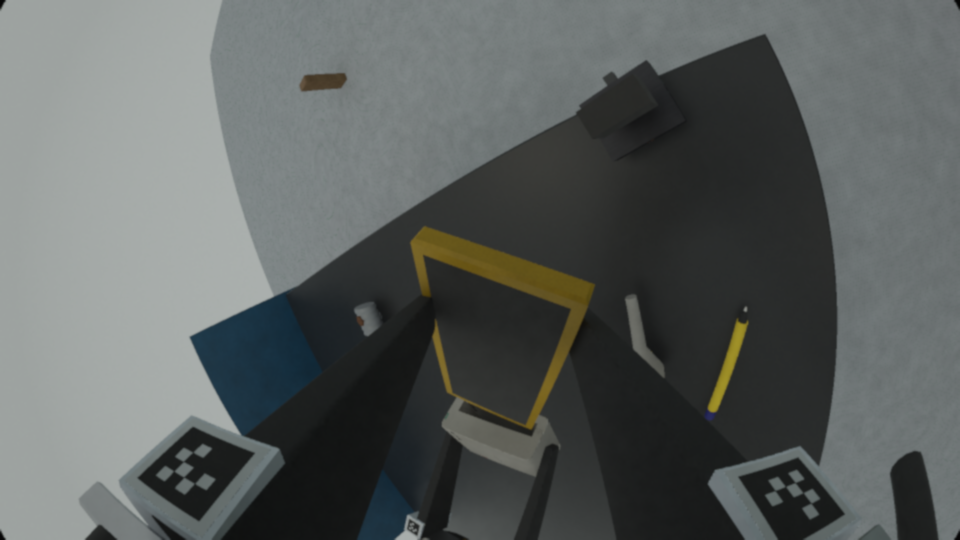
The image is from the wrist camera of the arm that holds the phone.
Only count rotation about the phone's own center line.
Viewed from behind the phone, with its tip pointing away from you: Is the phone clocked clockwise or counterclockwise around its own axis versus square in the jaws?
clockwise

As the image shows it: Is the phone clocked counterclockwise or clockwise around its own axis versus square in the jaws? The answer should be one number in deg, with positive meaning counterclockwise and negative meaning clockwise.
-22

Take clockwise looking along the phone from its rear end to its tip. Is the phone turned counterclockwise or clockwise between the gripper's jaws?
clockwise
